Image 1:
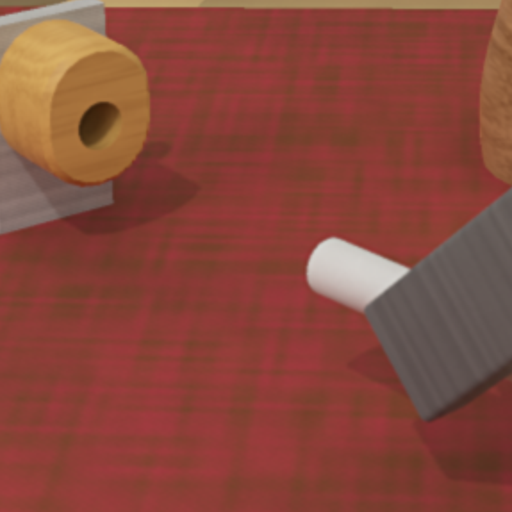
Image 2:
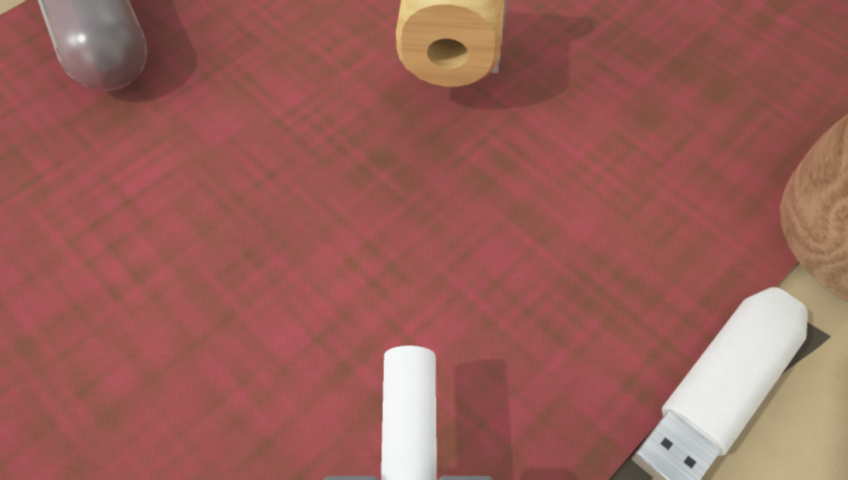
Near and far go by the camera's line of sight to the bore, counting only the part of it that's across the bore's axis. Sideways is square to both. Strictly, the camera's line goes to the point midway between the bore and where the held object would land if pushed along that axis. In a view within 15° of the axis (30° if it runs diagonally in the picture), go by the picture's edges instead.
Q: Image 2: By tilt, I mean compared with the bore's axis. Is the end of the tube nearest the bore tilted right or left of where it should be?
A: left

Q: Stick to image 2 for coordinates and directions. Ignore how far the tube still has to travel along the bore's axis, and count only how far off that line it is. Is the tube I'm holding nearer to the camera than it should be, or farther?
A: It's farther than it should be.

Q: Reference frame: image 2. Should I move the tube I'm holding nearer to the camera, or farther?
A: I should move it nearer.
